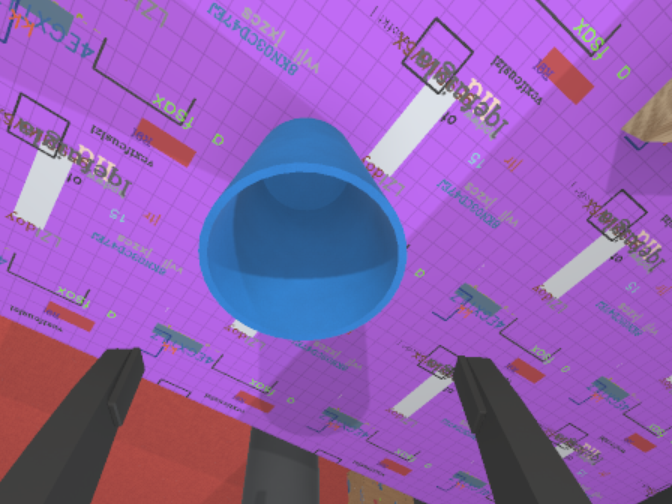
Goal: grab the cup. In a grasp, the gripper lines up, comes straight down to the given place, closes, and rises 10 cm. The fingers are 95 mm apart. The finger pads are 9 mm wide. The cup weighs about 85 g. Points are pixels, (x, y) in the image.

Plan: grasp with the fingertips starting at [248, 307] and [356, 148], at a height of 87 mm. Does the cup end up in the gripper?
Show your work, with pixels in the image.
Way in: clear.
The fingers overlap it by 21 mm from their tips.
Width at the pads: 84 mm
Once gripped, the pads press on it head-on.
Weight: about 85 g
Center of mass: [304, 204], 6 mm horizontally from the middle of where it's gripped
The pads can hold that.
Answer: Yes
